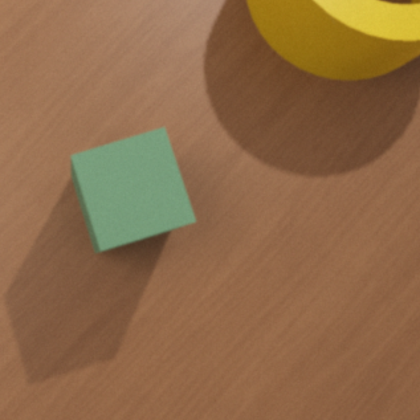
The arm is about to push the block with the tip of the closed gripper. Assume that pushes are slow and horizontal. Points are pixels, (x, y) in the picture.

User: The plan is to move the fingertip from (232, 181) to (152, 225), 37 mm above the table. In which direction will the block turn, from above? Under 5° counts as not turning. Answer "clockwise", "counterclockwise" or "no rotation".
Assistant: clockwise
